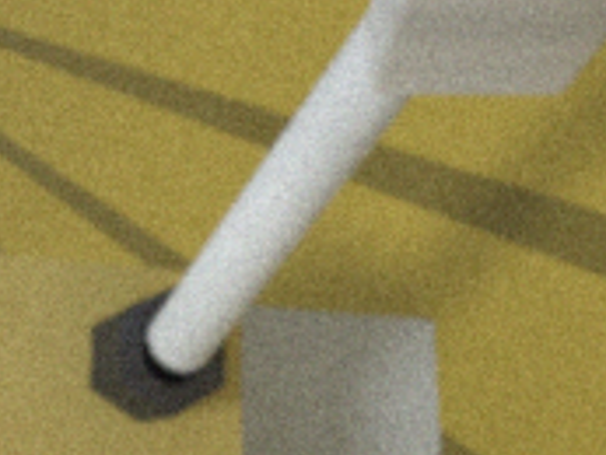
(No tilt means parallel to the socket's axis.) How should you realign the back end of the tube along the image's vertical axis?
Tilt it down
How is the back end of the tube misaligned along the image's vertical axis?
Tilted up
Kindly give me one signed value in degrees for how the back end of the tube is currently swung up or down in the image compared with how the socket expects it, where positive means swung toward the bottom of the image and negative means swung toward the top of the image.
-23°
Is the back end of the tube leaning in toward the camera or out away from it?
away
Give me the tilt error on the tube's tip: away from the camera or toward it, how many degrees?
Toward the camera, 8°
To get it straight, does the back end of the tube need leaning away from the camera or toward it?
Toward the camera
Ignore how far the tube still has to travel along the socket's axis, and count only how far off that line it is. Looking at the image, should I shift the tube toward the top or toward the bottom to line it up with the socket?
Shift it toward the bottom of the image.
